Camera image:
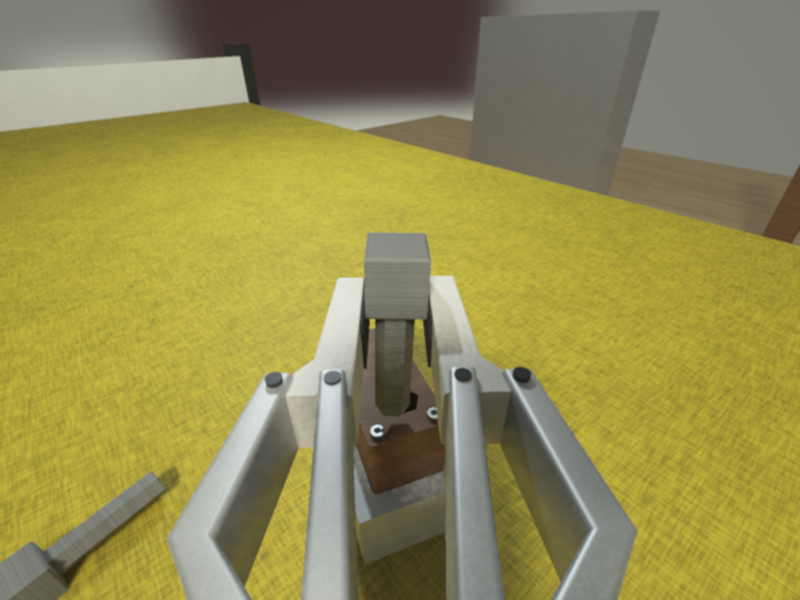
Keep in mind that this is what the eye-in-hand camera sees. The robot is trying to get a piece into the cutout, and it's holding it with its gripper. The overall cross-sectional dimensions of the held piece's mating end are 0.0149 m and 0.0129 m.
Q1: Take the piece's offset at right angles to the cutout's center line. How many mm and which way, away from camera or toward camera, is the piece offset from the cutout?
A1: 10 mm toward the camera.
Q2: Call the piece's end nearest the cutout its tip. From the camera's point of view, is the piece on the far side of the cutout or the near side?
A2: The near side
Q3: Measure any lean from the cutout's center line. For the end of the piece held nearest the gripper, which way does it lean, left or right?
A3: right
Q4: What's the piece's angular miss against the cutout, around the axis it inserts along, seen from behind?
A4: 20 degrees clockwise
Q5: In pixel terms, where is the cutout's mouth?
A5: [401, 400]
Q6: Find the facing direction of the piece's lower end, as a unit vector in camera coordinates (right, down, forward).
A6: [-0.02, 0.83, 0.55]
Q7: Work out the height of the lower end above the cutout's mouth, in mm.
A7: 8 mm
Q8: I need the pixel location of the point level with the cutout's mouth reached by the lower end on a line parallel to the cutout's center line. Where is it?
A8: [392, 417]
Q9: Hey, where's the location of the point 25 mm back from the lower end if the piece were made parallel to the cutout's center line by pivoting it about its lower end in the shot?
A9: [390, 362]
